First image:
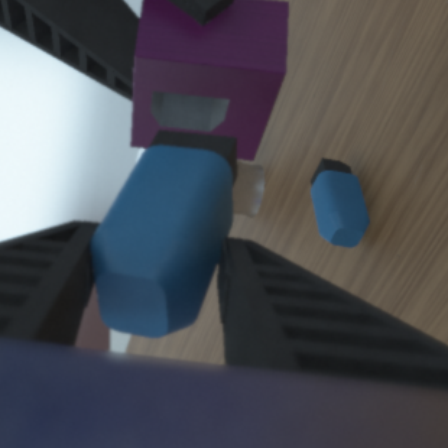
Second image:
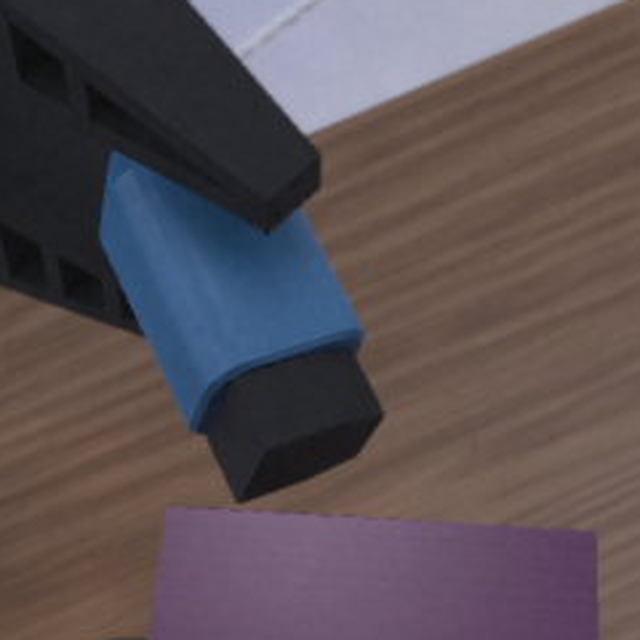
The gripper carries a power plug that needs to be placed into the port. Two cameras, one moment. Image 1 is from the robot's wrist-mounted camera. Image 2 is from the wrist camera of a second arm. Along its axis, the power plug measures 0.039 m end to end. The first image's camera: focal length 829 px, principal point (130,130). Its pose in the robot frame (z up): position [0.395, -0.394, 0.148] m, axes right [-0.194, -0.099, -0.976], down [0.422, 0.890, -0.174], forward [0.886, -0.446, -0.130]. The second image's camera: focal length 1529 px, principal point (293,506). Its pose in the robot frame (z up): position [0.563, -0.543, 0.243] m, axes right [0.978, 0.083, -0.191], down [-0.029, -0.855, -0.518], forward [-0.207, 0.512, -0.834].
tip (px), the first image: (199,164)
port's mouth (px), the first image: (187,112)
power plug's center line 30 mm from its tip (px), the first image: (150,266)
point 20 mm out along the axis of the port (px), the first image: (178,204)
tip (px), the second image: (313,458)
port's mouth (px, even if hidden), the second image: (375,575)
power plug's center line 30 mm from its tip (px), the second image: (195,215)
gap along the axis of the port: 14.5 mm
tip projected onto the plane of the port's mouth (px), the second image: (302,584)
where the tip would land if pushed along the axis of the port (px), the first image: (205,97)
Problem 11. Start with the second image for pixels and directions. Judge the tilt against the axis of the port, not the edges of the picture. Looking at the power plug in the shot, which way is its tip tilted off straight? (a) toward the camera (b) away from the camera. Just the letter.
b
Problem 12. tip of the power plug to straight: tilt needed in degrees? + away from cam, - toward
-15°
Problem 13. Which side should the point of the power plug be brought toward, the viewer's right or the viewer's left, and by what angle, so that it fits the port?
The viewer's left, 29°
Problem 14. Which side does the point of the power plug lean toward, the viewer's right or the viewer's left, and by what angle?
The viewer's right, 29°
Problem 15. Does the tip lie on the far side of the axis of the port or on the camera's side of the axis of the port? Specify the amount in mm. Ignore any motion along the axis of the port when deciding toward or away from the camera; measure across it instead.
far side, 3.0 mm
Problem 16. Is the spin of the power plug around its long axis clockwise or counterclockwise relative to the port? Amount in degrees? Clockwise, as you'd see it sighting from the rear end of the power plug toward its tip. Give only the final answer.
counterclockwise, 13°
